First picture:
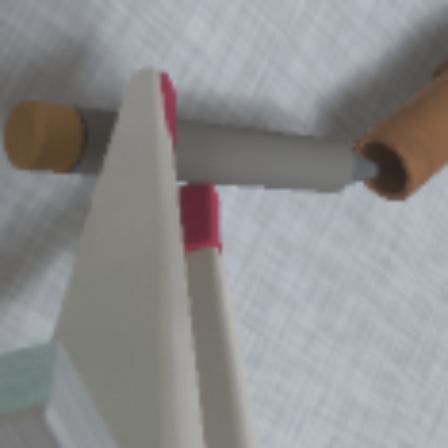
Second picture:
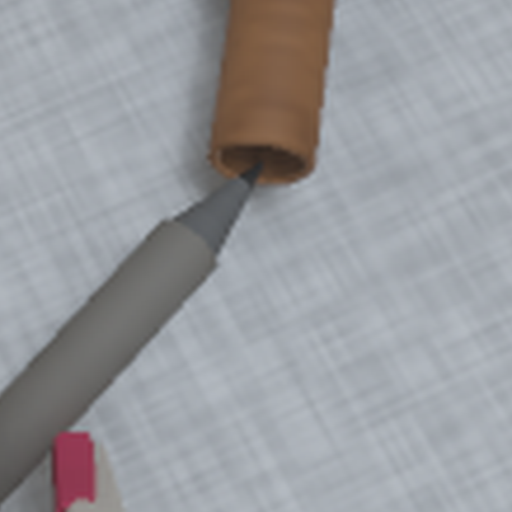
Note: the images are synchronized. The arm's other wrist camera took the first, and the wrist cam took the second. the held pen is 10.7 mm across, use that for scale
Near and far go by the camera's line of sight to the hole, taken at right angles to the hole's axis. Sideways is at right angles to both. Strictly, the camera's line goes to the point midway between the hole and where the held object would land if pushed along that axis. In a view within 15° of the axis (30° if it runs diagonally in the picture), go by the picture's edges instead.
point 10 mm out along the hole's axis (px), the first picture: [351, 192]
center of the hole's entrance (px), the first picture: [381, 168]
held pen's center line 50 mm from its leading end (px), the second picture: [35, 411]
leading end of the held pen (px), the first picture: [383, 170]
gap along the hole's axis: 0.4 mm
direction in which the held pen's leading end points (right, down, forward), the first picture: [0.75, 0.15, 0.64]
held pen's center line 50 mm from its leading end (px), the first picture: [211, 153]

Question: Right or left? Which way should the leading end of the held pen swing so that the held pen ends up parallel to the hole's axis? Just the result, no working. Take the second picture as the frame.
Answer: left

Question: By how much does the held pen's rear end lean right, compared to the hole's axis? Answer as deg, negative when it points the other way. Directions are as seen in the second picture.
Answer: -32
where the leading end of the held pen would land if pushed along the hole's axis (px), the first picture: [385, 169]
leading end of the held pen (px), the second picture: [261, 164]
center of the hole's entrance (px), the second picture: [260, 164]
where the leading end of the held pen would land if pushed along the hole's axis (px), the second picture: [262, 162]
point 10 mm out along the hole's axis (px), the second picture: [252, 226]

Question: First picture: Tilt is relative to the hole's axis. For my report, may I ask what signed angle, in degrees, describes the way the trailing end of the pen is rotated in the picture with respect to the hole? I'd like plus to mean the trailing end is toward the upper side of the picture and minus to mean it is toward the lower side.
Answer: +25°

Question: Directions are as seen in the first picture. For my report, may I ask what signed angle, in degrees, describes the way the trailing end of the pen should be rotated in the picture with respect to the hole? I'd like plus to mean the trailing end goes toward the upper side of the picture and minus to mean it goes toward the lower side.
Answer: -25°

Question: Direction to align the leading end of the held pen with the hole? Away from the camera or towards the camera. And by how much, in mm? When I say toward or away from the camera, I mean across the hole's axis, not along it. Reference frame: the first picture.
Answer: away, 0.7 mm
